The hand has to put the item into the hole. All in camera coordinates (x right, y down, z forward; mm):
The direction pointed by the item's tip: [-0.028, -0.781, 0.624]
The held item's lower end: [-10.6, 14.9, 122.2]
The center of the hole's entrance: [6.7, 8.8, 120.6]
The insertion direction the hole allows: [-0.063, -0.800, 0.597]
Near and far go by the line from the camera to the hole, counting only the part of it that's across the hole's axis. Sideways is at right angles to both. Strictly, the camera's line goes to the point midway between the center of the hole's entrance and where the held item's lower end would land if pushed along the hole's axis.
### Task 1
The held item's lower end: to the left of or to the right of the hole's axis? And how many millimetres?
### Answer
left, 17.6 mm
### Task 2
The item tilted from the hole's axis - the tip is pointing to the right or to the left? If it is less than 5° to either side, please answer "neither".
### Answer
neither
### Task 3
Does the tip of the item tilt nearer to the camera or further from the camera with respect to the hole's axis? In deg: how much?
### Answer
further, 1.9°
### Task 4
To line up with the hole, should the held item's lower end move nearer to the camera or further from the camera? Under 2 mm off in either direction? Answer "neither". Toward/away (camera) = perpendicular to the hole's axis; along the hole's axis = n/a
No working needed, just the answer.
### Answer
nearer
